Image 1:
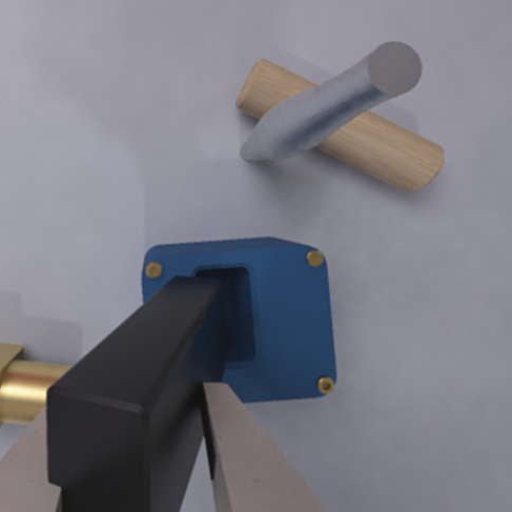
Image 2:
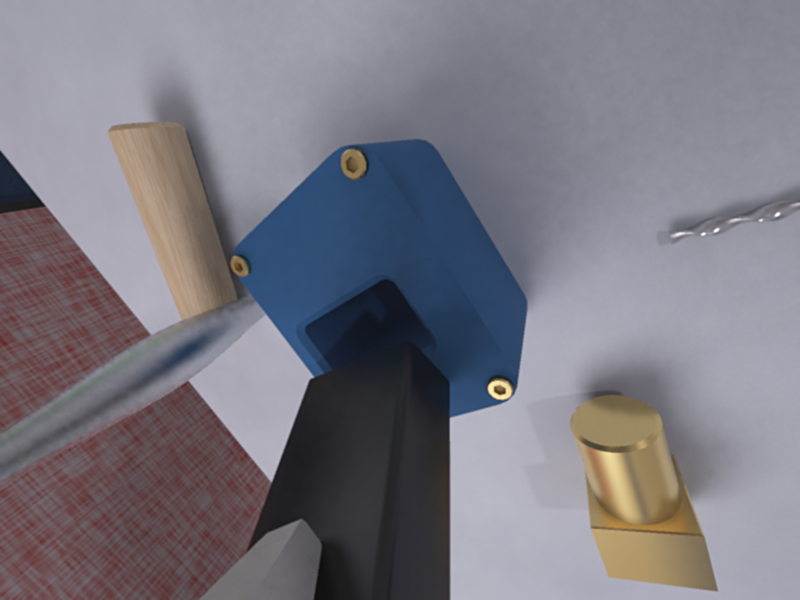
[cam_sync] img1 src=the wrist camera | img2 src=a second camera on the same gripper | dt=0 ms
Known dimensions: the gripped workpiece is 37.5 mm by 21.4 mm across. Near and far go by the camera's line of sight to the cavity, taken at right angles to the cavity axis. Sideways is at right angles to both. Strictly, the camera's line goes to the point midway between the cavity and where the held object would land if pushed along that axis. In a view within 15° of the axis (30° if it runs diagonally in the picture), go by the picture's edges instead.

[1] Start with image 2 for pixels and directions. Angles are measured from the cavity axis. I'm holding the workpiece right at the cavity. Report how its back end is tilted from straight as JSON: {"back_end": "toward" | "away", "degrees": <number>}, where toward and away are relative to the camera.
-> {"back_end": "away", "degrees": 5}
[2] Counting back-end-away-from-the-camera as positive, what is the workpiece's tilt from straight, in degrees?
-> 5 degrees
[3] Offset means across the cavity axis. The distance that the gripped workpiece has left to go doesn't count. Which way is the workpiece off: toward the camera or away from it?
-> Away from the camera, 4.0 mm.
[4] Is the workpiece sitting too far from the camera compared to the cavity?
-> Yes
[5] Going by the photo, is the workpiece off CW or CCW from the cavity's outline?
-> It's off 5° CW.
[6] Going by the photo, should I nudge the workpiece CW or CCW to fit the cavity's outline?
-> Nudge it 5° CCW.
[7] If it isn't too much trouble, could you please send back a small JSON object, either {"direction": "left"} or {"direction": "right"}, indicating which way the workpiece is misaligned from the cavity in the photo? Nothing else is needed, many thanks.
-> {"direction": "right"}
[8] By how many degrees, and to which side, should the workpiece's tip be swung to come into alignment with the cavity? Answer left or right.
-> 20 degrees, right
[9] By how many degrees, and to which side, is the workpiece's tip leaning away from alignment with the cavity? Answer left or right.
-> 20 degrees, left
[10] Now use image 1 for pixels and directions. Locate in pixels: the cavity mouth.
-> (226, 316)
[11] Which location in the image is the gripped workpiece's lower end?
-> (198, 323)
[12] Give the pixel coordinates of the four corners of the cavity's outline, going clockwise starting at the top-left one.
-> (195, 270), (250, 266), (257, 362), (202, 366)
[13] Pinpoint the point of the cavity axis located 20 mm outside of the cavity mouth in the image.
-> (237, 333)
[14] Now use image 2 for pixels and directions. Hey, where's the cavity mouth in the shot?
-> (360, 338)
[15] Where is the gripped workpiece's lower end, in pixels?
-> (377, 380)
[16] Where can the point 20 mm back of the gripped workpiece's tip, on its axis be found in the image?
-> (364, 447)
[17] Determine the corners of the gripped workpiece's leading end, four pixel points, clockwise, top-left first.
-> (310, 379), (409, 339), (448, 381), (352, 411)
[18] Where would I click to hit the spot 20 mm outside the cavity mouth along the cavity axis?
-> (323, 379)
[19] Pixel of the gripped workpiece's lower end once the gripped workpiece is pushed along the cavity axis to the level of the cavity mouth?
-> (384, 370)
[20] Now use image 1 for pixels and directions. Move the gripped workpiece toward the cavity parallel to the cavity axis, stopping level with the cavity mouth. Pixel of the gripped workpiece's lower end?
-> (196, 319)
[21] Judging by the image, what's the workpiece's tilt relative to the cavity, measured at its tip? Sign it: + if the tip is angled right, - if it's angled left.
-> 20°
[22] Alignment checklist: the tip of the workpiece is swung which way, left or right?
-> right
